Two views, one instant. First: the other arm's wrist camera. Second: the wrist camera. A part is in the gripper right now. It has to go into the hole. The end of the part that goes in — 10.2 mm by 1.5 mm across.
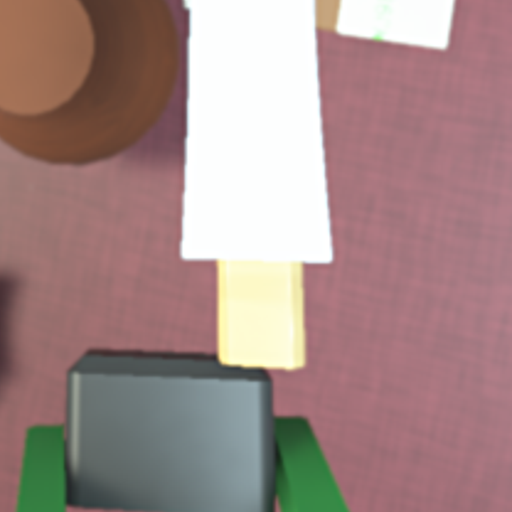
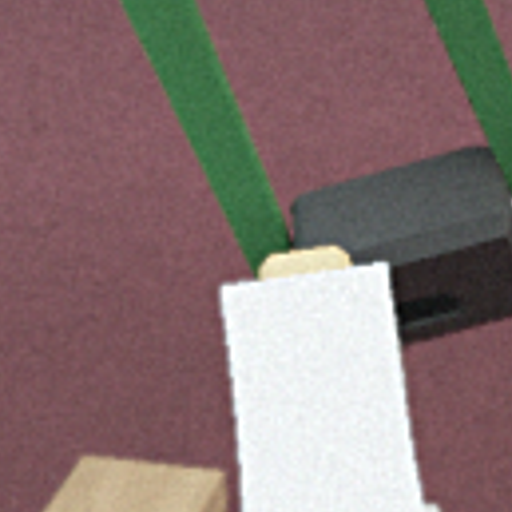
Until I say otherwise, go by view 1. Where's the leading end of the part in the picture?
[261, 365]
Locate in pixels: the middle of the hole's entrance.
[182, 354]
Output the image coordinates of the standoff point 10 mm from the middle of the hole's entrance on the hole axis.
[182, 276]
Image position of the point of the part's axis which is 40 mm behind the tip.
[254, 42]
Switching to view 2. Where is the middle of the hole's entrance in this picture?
[412, 314]
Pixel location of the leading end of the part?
[303, 256]
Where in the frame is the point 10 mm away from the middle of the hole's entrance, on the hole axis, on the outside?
[424, 367]
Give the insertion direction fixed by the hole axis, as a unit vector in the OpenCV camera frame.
[0.01, -0.30, 0.95]
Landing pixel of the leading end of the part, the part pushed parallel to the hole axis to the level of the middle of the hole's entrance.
[303, 255]
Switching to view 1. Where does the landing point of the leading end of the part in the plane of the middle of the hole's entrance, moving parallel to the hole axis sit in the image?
[261, 366]
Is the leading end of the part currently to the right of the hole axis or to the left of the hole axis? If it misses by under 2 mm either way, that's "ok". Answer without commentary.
Right
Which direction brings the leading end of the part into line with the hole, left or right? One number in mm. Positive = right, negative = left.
-9.9
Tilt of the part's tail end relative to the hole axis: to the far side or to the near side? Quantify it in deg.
Near side, 1°
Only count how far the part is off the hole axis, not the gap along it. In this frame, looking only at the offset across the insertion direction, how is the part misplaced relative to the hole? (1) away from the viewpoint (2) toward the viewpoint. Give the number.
2
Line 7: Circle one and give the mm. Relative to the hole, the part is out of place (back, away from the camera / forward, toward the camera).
Forward, toward the camera, 10.8 mm
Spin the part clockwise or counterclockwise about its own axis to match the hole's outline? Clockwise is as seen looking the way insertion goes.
Counterclockwise
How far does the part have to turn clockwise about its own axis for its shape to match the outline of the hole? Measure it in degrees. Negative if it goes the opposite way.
-8
